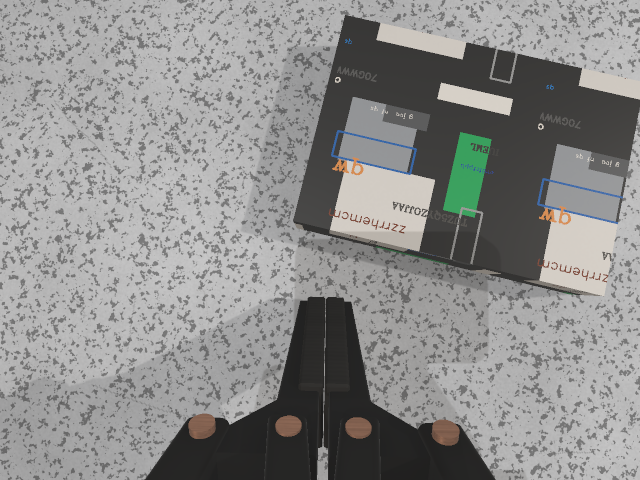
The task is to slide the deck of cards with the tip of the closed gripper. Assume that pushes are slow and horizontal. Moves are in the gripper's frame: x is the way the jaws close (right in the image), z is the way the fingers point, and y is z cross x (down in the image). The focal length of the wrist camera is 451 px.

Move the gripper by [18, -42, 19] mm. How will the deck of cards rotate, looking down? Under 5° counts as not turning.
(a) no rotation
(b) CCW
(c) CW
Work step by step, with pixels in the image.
The push goes from [325, 322] to [390, 167].
In the image, it goes mostly up.
The center of mass is at [461, 159].
The push's line passes left of the center of mass.
Pushing up, left of the center of mass, turns it clockwise.
Answer: c

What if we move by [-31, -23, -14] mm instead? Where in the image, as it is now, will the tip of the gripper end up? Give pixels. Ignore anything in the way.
[199, 265]

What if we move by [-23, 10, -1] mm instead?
[246, 352]

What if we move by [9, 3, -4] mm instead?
[358, 337]
